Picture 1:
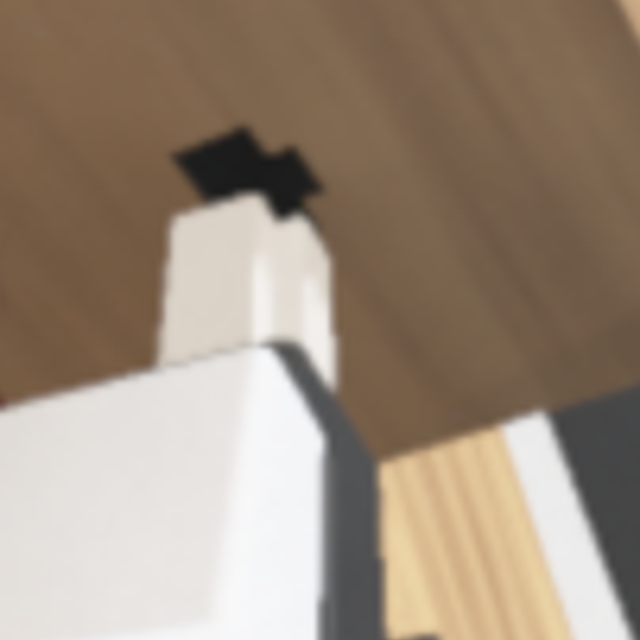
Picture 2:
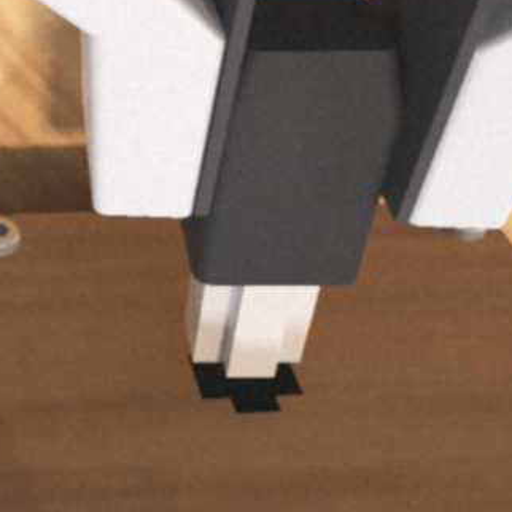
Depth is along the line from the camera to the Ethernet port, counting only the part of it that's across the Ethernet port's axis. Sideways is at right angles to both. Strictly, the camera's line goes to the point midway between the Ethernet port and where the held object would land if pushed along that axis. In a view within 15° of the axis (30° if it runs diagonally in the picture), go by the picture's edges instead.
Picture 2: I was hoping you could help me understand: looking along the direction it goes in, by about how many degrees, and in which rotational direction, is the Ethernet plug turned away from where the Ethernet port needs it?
6° clockwise
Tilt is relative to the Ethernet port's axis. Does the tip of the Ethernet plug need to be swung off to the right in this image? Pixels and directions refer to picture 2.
No.
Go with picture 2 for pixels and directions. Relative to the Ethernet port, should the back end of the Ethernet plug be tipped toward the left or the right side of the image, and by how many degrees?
Toward the right side, 3 degrees
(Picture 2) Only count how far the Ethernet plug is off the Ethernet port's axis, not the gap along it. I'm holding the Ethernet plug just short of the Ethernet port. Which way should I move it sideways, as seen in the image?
Right.
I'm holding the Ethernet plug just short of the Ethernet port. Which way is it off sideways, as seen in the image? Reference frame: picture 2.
Left.
